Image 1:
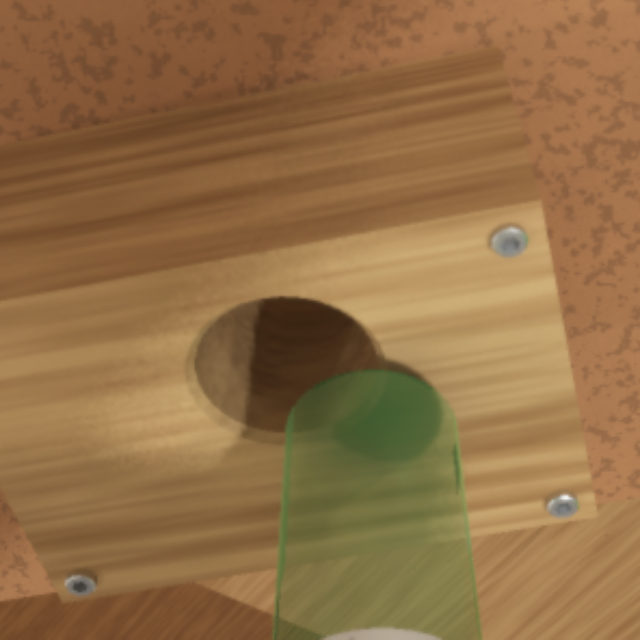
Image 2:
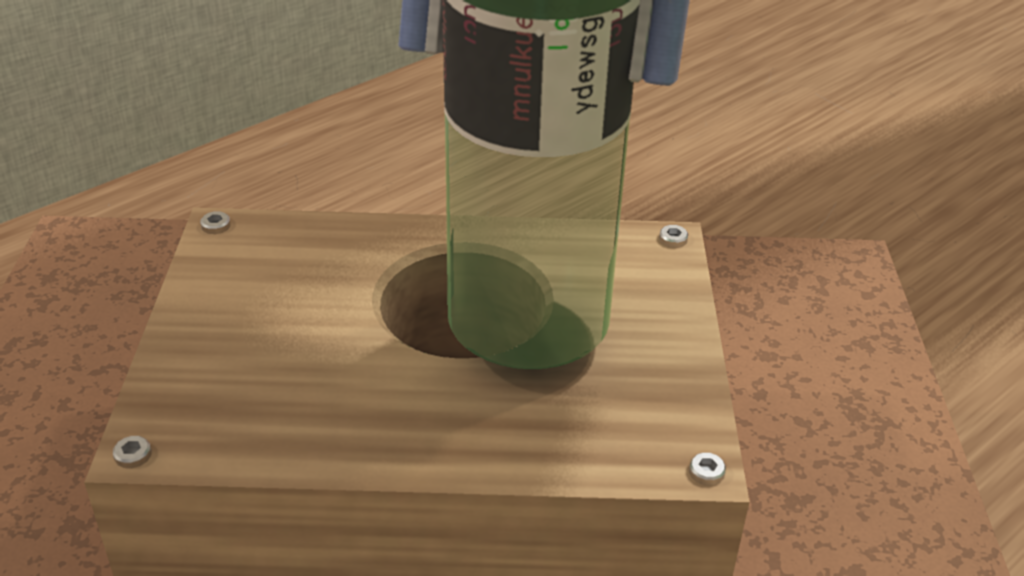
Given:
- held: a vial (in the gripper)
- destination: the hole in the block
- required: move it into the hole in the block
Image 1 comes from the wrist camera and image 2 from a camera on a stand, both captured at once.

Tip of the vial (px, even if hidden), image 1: x=371, y=428
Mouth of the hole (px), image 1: x=286, y=373
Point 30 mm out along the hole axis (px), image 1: x=274, y=552
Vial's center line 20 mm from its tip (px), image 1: x=374, y=547
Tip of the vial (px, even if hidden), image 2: x=528, y=318
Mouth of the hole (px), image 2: x=463, y=296
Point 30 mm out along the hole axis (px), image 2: x=462, y=148
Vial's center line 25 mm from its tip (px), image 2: x=534, y=191
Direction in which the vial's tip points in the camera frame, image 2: [-0.02, 0.77, 0.63]
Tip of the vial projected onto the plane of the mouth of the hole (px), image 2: x=528, y=337
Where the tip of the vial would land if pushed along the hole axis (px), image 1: x=370, y=406

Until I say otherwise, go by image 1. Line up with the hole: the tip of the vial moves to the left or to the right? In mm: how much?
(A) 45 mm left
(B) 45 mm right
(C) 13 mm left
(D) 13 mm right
C

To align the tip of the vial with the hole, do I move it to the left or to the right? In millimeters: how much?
13 mm left

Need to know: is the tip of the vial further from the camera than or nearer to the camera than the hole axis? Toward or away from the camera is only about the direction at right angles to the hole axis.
Further

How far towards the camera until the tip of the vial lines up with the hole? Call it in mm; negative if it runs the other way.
+7
